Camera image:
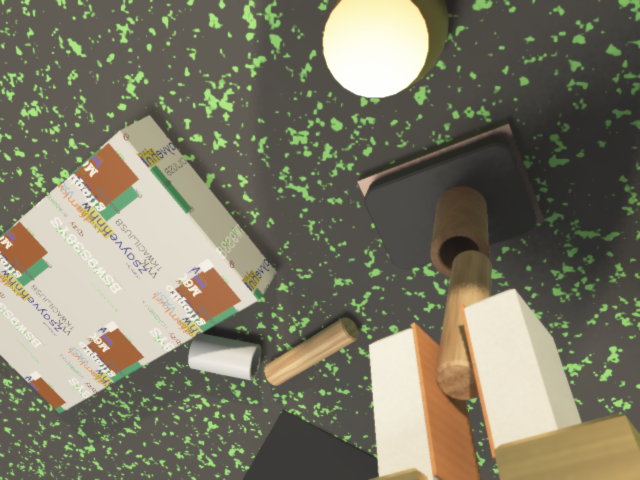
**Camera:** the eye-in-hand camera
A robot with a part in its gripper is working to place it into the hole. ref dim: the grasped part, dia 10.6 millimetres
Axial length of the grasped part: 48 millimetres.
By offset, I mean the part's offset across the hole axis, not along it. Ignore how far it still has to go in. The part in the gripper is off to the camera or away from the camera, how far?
Away from the camera, 1.4 mm.
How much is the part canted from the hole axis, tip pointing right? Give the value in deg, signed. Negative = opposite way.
3
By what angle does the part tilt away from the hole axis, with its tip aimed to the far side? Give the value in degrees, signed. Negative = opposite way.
-1
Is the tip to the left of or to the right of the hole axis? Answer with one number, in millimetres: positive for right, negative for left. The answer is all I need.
3.5
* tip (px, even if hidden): [472, 266]
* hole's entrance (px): [459, 254]
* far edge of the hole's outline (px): [459, 271]
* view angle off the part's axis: 30°
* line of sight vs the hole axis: 28°
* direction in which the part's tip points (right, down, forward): [0.28, -0.46, 0.84]
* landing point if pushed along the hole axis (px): [472, 259]
